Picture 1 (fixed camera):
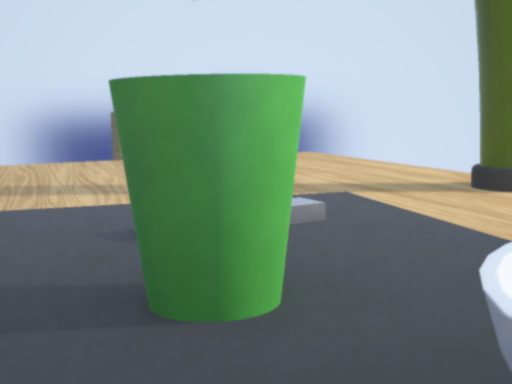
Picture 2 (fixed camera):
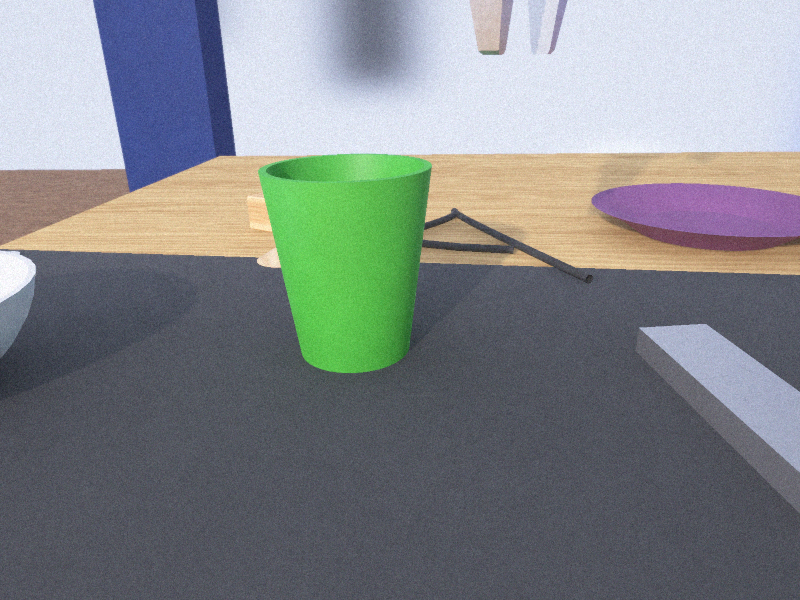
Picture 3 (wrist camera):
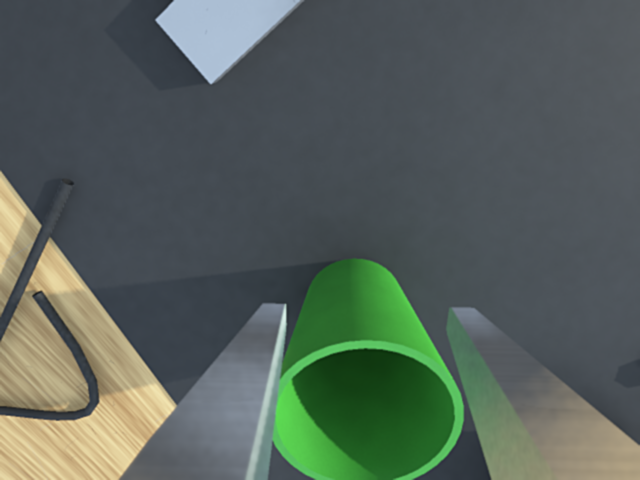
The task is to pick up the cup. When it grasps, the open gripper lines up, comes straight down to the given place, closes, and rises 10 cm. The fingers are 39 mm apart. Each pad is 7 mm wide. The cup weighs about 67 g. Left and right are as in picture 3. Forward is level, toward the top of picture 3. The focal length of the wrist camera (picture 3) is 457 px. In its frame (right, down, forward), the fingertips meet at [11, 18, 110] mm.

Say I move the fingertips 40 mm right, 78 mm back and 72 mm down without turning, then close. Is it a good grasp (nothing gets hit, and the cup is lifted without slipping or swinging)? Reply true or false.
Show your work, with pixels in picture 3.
Open fingertips: [392, 372] and [478, 374]
Their height above the table: 65 mm
Way in: clear.
The fingers overlap it by 27 mm from their tips.
Width at the pads: 7 mm
Once gripped, the pads press on it about 5° from head-on.
Weight: about 67 g
Center of mass: [358, 346], 36 mm horizontally from the middle of where it's gripped
The pads can hold that.
Answer: true

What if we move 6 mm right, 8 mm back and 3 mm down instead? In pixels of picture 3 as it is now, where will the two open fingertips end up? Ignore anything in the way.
[311, 335] and [465, 338]

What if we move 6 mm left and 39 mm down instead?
[278, 247] and [400, 249]

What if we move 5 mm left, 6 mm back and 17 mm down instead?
[272, 298] and [411, 301]

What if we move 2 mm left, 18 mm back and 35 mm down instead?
[289, 302] and [408, 304]
